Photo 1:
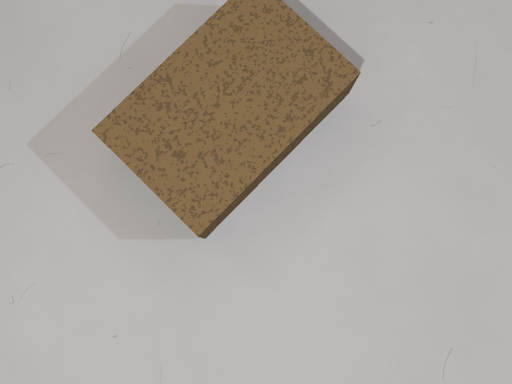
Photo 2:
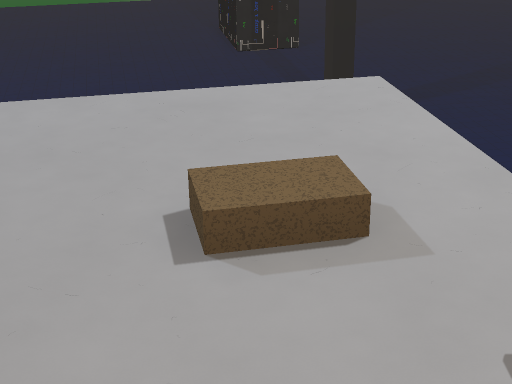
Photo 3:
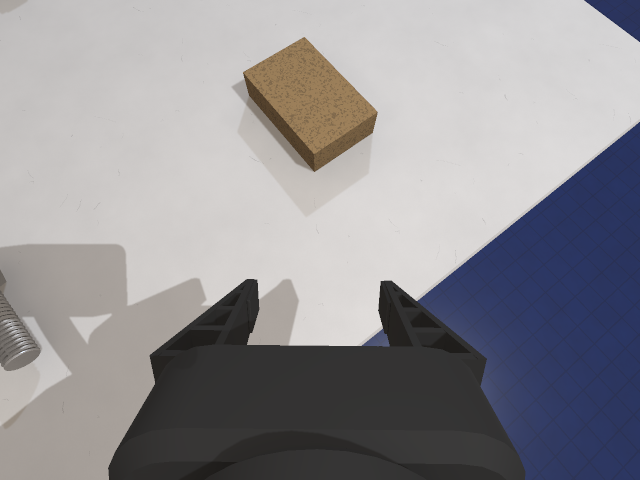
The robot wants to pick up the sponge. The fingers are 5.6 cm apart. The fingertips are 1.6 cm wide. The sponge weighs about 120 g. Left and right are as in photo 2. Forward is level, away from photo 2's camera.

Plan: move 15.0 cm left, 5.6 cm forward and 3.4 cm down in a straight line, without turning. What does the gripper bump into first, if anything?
Nothing
